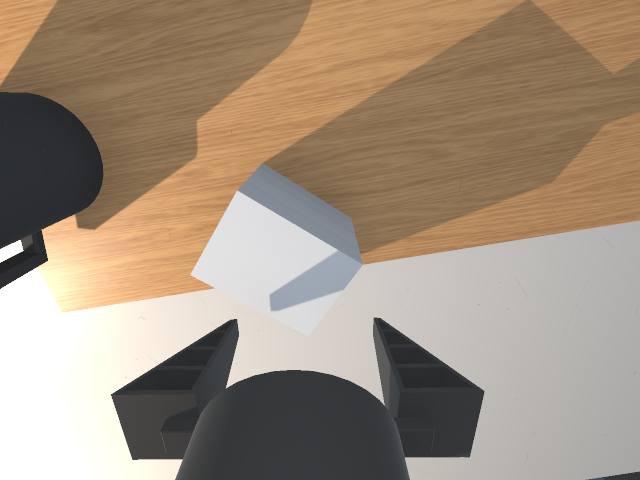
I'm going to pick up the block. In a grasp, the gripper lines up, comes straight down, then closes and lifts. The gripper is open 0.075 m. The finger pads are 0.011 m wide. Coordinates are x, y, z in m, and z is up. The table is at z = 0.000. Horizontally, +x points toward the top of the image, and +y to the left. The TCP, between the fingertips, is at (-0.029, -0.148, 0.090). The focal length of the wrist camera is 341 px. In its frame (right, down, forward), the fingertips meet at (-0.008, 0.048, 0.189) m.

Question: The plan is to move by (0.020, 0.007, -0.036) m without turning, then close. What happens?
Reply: A finger hits the block on the way in.

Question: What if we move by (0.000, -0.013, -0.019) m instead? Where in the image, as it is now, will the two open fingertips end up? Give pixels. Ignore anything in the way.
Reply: (267, 307) and (390, 306)

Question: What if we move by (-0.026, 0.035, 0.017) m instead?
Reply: (169, 387) and (308, 386)
